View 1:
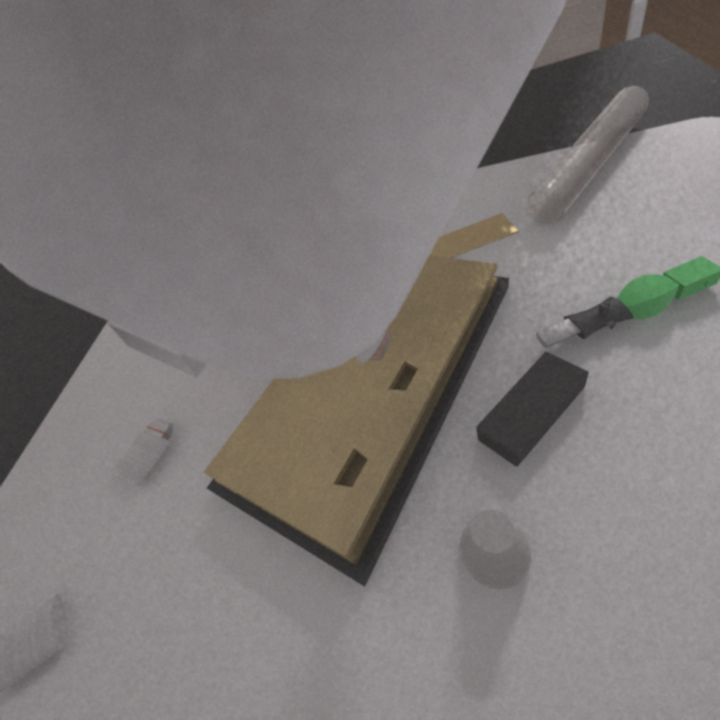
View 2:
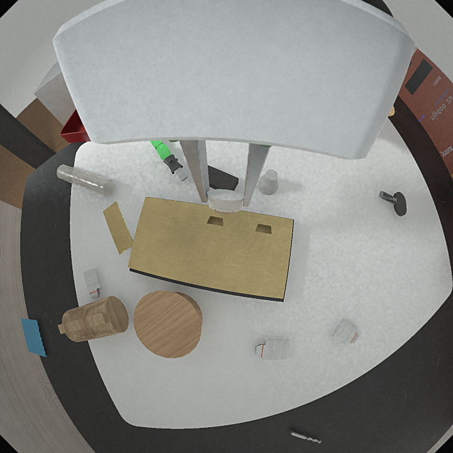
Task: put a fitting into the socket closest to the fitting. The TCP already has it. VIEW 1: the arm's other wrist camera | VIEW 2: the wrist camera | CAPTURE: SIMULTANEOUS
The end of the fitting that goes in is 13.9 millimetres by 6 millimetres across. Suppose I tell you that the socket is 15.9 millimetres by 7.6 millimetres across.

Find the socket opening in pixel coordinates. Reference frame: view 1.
(404, 377)
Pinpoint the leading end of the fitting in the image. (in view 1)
(380, 351)
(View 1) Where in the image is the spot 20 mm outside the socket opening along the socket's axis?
(394, 346)
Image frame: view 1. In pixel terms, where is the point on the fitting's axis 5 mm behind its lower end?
(377, 343)
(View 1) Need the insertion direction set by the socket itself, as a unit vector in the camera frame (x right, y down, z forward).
[0.27, 0.61, 0.75]
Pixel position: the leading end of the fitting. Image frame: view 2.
(224, 211)
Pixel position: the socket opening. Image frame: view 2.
(215, 220)
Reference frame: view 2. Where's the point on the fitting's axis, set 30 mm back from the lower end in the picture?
(225, 196)
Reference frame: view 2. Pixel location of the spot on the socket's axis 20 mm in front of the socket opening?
(213, 214)
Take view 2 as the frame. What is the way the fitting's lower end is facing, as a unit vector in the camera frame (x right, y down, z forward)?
[-0.03, 0.24, 0.97]
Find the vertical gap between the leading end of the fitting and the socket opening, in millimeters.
28.2 mm
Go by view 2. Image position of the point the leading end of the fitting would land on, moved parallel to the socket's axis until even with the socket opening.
(225, 221)
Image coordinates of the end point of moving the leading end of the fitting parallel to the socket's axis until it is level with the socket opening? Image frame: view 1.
(397, 394)
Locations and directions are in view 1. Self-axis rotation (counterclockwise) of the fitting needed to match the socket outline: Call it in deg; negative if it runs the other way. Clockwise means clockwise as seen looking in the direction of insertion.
-4
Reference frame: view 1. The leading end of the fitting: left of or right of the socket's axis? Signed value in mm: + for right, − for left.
-5.3
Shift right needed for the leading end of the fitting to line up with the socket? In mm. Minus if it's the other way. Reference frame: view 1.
+5.3
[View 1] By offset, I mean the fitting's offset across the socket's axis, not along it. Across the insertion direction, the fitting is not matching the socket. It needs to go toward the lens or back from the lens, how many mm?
Back from the lens, 7.5 mm.
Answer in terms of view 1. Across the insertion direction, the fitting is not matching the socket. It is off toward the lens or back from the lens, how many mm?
Toward the lens, 7.5 mm.
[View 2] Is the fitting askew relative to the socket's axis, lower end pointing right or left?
left
